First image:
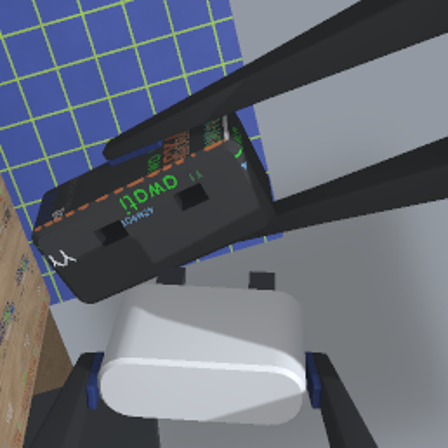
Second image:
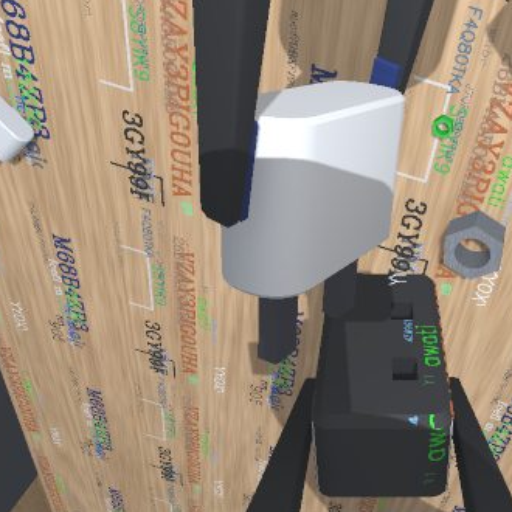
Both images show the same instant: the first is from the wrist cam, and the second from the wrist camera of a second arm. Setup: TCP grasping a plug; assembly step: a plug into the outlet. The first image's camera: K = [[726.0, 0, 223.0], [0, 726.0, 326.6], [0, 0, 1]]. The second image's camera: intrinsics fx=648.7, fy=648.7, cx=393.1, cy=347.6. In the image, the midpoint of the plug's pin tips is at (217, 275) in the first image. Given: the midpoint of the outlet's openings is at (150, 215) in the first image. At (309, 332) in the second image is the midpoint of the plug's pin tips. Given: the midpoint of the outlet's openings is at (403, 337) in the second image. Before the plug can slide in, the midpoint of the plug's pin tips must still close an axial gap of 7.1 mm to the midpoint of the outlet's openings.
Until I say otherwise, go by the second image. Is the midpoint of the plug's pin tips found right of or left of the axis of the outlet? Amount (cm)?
left, 1.91 cm
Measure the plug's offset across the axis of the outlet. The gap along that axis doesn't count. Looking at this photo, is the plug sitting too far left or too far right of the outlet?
It's sitting too far left.
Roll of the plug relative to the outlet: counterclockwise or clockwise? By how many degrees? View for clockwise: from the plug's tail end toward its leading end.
clockwise, 27 degrees
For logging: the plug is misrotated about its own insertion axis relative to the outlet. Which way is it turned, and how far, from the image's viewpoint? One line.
clockwise 27 degrees
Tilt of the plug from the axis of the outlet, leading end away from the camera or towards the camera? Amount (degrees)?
towards, 4 degrees
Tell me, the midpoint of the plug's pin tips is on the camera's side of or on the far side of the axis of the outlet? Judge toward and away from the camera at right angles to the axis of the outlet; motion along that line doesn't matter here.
camera's side
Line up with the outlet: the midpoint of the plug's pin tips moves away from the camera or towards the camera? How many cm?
away, 0.77 cm
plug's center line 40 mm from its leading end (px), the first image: (202, 382)
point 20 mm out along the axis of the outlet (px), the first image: (147, 263)
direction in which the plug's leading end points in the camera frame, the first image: [0.07, -0.60, 0.80]
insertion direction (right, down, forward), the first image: [-0.04, -0.65, 0.76]
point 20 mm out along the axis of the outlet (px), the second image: (405, 253)
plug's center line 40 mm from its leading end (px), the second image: (320, 122)
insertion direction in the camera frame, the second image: [-0.01, 0.82, 0.57]
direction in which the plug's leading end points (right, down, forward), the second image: [-0.11, 0.85, 0.51]
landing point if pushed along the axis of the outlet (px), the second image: (311, 361)
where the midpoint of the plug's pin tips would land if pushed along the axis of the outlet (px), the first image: (216, 258)
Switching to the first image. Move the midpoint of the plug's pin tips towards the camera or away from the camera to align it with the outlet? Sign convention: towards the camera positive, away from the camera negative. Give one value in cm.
1.25
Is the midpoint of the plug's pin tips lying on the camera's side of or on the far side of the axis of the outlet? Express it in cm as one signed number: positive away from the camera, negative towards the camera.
1.25
